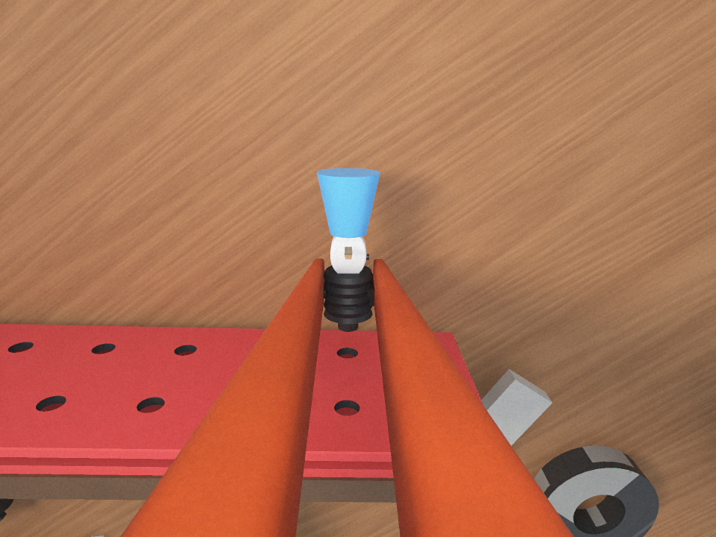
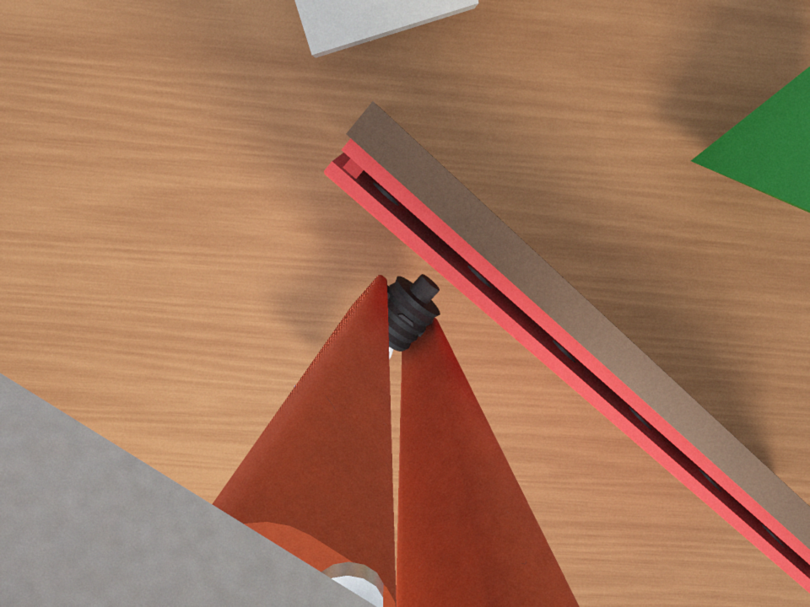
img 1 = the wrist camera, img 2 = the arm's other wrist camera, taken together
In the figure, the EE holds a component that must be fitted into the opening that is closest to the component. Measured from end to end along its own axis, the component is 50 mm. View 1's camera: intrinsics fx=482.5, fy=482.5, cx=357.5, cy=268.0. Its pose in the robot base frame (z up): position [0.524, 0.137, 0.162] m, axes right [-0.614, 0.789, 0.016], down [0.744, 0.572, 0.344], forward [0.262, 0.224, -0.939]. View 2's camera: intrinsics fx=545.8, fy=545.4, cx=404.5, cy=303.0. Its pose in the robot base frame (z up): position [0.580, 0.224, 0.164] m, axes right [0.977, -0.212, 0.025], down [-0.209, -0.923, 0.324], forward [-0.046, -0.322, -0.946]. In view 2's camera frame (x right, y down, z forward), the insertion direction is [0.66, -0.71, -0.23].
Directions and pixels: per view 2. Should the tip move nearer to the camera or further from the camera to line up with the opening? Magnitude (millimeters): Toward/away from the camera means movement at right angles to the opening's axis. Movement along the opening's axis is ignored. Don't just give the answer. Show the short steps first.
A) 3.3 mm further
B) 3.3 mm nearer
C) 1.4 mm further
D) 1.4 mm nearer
View 2: tip at [430, 282], opening at [456, 253]
View 1: tip at [348, 327], opening at [347, 352]
Let g be the gap along the axis, d the offset away from view 2's camera, and s the offset to the right in view 2
s ≈ 0.3 mm
In view 2 it looks 10.3 mm out along the axis: 1.0 g - 0.1 d = 10.3
In view 1 it looks 8.1 mm out along the axis: 0.87 g + 0.48 d - 0.13 s = 8.1
Solving: g = 10.2 mm, d = -1.4 mm
Answer: C
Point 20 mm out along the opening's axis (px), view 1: [348, 297]
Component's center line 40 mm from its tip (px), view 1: [348, 205]
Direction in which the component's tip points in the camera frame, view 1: [-0.01, 0.94, 0.33]
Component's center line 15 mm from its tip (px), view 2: [395, 321]
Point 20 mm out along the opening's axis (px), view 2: [406, 306]
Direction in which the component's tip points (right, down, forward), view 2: [0.65, -0.72, -0.24]
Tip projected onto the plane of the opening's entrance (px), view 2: [456, 254]
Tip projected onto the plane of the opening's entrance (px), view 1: [347, 355]
